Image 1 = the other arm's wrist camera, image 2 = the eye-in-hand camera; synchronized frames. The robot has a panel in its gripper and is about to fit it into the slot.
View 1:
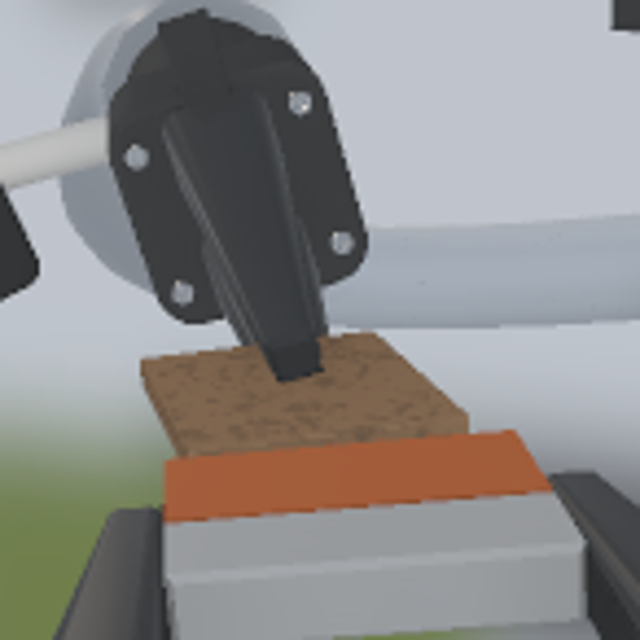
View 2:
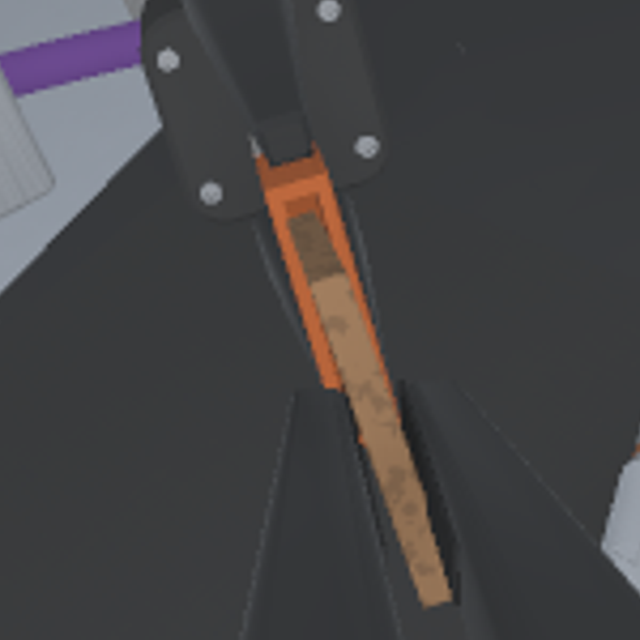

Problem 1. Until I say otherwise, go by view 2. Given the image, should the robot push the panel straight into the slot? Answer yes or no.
No. Tilt the panel's rear end 11 degrees further from the camera, pivoting on its leading end. Turn it 2 degrees clockwise, as seen from its rear end. Then push it straight in.
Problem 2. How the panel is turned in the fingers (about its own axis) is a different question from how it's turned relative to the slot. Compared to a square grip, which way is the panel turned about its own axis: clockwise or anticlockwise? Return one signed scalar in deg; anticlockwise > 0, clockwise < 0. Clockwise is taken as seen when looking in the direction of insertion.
15
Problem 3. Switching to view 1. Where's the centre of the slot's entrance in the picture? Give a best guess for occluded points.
(339, 476)
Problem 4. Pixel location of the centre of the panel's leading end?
(331, 448)
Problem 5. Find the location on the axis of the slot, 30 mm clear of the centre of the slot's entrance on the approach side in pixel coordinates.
(313, 384)
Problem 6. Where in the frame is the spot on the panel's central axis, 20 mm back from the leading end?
(288, 395)
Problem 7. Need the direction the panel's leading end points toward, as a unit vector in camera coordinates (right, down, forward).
[0.14, 0.24, -0.96]
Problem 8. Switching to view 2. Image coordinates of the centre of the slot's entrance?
(336, 318)
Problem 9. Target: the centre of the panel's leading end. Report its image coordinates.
(345, 344)
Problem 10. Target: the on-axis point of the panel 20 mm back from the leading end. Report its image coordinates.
(364, 390)
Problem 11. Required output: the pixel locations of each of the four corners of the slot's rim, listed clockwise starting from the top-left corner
(283, 201), (317, 191), (387, 428), (355, 436)
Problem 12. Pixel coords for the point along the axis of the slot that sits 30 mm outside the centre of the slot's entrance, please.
(372, 426)
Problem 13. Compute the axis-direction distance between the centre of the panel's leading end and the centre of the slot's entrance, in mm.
8.2
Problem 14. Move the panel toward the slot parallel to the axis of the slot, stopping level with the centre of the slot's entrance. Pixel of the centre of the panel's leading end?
(336, 318)
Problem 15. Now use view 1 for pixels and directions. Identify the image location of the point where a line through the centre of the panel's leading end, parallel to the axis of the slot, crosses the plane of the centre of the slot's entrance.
(339, 476)
